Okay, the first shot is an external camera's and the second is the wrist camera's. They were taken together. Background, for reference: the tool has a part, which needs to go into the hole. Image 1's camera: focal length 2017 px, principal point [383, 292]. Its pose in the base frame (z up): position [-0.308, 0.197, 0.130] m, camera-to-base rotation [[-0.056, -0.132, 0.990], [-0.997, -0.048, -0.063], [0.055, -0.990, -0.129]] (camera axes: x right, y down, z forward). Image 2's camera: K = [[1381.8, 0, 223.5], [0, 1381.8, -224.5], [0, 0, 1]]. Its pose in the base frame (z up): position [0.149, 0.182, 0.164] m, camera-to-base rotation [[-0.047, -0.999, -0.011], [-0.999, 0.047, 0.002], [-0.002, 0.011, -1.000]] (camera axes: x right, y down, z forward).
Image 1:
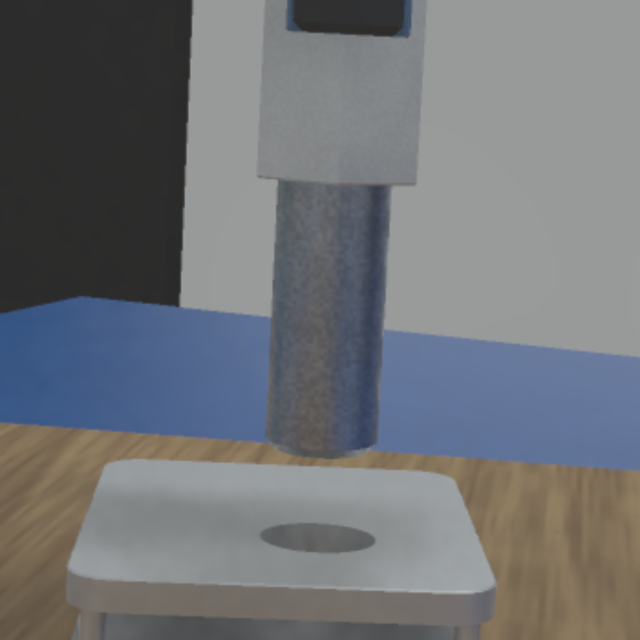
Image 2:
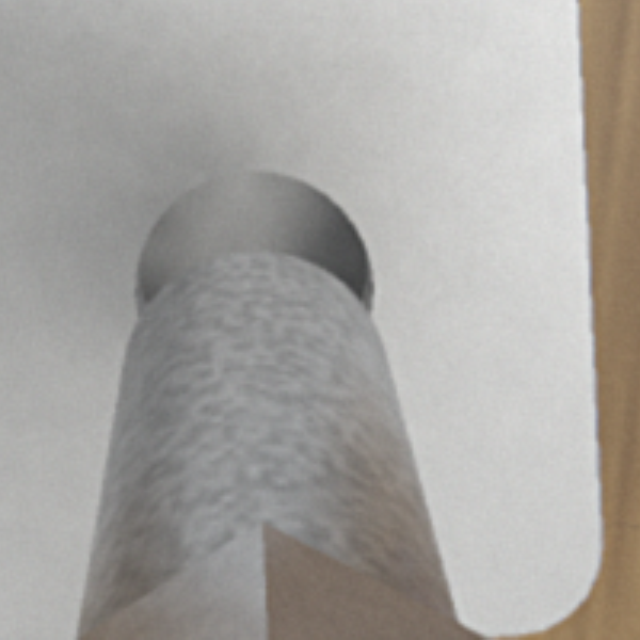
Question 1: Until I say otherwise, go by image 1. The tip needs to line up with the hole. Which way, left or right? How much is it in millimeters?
0.3 mm right
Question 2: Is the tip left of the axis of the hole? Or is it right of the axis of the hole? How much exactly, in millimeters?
0.3 mm left
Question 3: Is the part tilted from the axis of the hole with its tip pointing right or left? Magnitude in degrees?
0°
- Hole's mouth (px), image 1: [317, 537]
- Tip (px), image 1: [321, 448]
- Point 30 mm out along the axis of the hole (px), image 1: [325, 394]
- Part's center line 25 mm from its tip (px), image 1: [327, 327]
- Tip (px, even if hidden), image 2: [255, 374]
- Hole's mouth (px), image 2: [254, 290]
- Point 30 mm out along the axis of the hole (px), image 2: [262, 436]
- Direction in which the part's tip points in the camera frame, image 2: [0.00, -0.01, 1.00]
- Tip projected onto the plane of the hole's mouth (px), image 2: [251, 291]
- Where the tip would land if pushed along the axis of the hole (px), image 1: [316, 537]
